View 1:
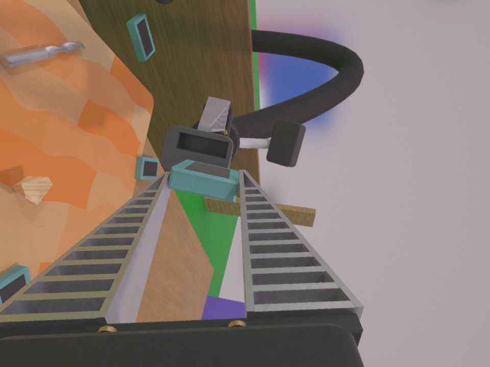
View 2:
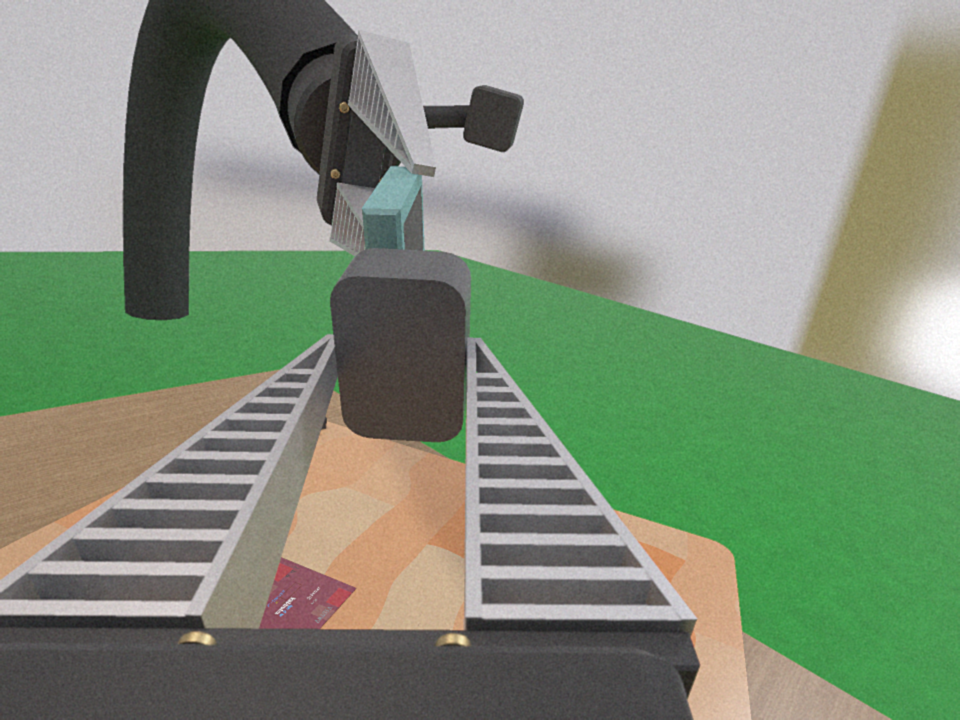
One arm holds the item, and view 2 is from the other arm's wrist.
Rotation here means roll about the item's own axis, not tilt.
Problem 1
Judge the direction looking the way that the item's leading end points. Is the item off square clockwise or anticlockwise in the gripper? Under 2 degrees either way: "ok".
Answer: Clockwise

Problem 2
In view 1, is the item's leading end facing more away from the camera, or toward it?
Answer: Away
